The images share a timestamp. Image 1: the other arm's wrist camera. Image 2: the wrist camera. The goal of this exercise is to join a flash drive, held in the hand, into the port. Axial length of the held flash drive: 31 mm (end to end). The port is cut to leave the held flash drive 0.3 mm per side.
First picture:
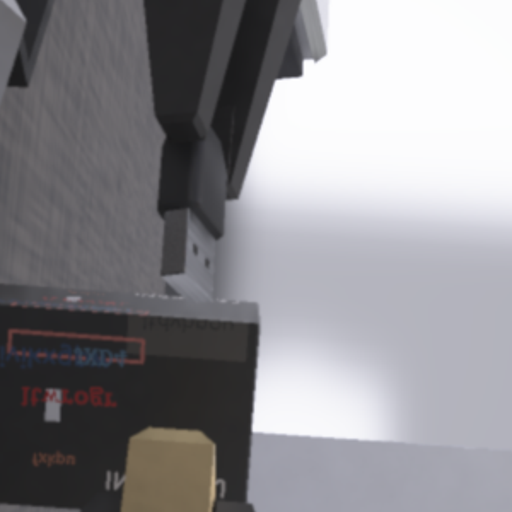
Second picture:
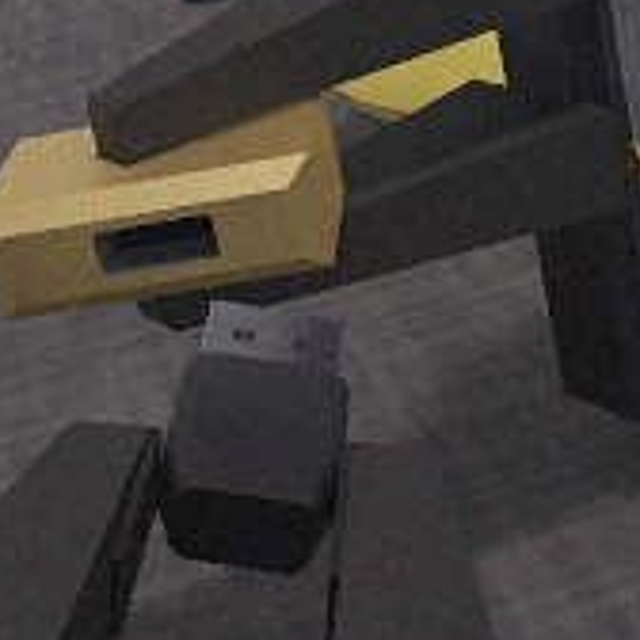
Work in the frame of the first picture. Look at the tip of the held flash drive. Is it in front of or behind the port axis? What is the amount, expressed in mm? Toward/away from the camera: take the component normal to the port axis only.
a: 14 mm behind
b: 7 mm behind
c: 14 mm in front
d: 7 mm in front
c
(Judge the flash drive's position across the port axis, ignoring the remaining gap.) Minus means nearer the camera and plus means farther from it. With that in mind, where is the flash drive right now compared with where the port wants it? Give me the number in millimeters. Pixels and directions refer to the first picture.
-14 mm
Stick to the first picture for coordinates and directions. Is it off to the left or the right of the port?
left
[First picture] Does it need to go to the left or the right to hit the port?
right
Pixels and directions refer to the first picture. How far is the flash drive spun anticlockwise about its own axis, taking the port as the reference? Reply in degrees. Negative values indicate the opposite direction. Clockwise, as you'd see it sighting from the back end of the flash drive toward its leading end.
-21.1
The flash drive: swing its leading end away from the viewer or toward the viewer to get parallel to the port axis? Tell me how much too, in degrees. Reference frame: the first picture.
0.0°
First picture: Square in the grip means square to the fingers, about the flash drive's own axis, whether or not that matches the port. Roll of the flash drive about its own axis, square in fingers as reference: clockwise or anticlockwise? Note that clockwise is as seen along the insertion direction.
clockwise
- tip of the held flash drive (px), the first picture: (187, 289)
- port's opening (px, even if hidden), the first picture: (179, 450)
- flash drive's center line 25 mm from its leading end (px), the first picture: (195, 160)
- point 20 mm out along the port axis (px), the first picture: (190, 342)
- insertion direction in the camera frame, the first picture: [-0.07, 0.93, -0.37]
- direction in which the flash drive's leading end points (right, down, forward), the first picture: [-0.03, 0.93, -0.37]
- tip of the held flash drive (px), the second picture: (275, 331)
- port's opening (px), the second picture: (156, 245)
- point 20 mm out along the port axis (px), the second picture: (123, 333)
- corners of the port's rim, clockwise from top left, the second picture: (91, 233), (210, 213), (221, 257), (103, 277)
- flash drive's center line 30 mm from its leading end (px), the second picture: (242, 526)
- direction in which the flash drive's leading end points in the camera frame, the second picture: [0.00, -0.32, 0.95]
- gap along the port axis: 24 mm
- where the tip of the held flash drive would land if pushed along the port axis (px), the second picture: (296, 225)
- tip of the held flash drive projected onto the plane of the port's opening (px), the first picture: (172, 429)
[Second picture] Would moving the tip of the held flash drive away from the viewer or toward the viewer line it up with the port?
away
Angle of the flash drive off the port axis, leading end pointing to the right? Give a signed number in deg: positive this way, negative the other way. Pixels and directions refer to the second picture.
-1.1
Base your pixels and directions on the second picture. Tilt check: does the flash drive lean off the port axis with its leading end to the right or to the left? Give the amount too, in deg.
left, 1.1°
